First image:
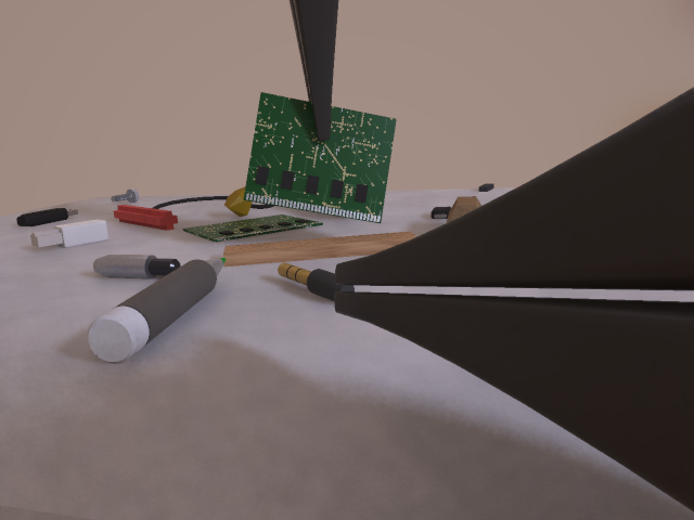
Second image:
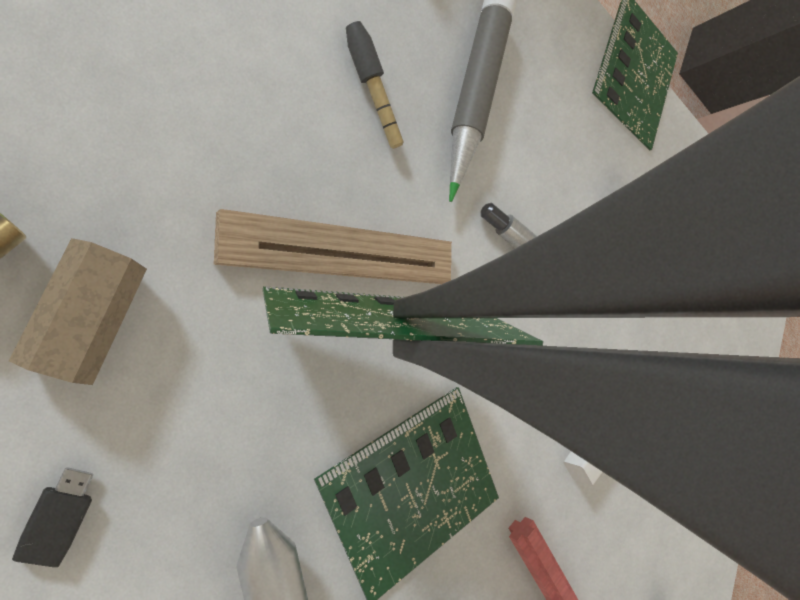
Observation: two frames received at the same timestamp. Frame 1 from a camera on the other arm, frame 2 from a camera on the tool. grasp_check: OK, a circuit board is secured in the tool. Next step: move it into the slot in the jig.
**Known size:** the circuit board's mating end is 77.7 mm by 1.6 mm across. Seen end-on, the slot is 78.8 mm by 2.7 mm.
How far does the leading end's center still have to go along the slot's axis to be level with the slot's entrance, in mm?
14 mm
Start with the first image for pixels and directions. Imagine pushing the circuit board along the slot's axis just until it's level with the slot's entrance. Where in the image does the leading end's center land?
[314, 235]
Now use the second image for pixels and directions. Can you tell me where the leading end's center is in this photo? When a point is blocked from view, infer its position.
[368, 295]
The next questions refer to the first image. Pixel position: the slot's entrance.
[316, 241]
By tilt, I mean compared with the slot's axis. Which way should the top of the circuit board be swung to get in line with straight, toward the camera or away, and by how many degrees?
Toward the camera, 15.2°
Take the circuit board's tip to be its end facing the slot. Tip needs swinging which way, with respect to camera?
Away from the camera.
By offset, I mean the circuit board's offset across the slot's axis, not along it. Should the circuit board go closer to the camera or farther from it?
Closer
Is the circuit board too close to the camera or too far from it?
Too far
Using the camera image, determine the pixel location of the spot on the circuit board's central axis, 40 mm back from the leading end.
[324, 142]
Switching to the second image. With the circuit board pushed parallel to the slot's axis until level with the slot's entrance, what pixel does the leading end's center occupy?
[352, 297]
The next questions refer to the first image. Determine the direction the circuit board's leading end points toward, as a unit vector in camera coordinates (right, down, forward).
[-0.15, 0.99, -0.05]
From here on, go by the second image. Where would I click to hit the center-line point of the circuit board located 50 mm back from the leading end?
[406, 328]
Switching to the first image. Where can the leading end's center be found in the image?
[313, 212]
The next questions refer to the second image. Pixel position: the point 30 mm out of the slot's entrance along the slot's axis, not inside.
[393, 246]
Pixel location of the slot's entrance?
[355, 255]
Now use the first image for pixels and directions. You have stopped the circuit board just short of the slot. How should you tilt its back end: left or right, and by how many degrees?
Left, 12.7°
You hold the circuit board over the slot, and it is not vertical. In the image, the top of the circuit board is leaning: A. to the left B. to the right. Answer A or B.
B
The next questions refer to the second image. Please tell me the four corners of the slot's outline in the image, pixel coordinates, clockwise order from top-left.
[260, 241], [433, 261], [433, 267], [260, 248]
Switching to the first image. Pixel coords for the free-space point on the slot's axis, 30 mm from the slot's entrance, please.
[312, 185]
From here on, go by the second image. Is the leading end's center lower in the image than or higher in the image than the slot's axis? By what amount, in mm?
Lower, 16 mm
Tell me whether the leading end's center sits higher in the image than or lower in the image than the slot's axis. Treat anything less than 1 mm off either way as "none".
Lower
